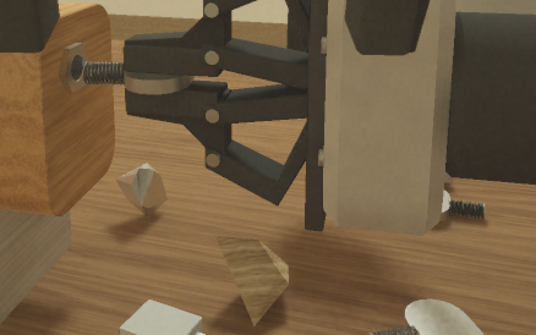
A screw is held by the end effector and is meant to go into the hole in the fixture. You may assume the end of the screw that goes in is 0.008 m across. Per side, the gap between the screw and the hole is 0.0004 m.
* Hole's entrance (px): (77, 67)
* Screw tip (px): (86, 72)
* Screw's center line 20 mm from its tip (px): (143, 74)
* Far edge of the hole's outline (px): (83, 68)
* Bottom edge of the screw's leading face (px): (85, 84)
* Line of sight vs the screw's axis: 70 degrees
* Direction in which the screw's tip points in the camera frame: [-0.99, -0.01, 0.12]
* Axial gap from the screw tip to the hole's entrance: 3 mm
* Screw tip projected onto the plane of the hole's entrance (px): (77, 72)
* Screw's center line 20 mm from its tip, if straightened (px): (141, 76)
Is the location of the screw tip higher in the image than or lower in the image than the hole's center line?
Lower
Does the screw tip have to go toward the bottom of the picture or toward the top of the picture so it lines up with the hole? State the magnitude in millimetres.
2 mm up
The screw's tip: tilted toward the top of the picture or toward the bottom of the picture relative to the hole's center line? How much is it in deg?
2 degrees down
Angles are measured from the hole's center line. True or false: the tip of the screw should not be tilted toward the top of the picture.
False
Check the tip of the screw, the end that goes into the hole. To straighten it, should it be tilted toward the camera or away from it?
Away from it
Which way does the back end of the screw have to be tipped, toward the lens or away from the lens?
Toward the lens
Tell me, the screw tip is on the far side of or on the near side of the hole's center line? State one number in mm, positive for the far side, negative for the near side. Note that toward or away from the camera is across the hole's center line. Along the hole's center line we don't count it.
0
